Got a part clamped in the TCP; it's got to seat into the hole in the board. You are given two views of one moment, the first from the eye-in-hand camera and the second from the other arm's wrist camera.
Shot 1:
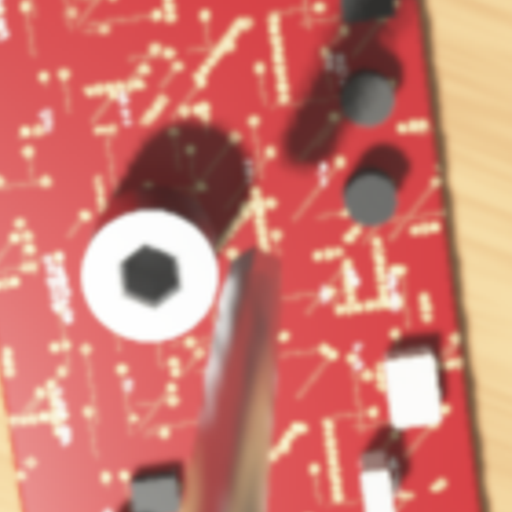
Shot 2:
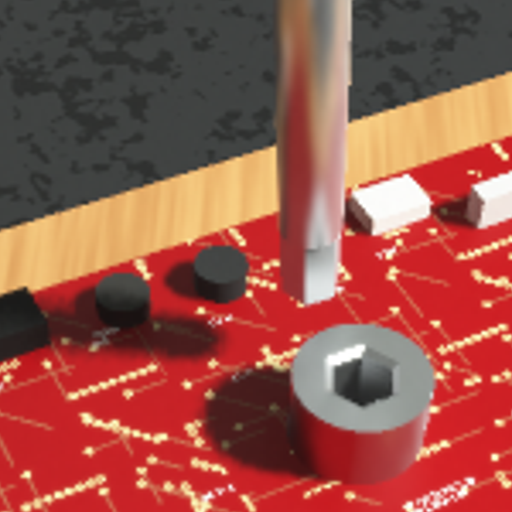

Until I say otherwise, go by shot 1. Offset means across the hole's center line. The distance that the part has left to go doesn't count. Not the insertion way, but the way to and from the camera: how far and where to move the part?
1.8 mm farther from the camera
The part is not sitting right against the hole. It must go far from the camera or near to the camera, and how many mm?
Far from the camera, by 1.8 mm.
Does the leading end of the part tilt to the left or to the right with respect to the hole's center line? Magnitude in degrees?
4° right
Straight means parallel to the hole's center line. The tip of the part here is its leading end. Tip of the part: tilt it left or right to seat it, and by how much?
Left by 4°
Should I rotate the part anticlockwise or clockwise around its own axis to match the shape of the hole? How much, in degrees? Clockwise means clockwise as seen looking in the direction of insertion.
8° anticlockwise
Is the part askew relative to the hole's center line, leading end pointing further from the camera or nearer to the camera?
Further
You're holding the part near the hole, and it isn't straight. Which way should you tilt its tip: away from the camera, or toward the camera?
toward
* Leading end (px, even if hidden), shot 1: [256, 272]
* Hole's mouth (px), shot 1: [150, 276]
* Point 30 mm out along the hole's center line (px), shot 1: [138, 394]
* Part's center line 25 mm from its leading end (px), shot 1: [245, 348]
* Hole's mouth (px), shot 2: [363, 376]
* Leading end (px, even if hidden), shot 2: [310, 284]
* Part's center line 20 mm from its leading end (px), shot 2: [311, 156]
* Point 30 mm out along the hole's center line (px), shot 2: [394, 161]
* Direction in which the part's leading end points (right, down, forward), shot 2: [0.02, 0.49, 0.87]
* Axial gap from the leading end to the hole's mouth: 0.25 cm
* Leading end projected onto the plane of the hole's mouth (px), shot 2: [308, 299]
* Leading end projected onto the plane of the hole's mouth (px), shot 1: [255, 264]
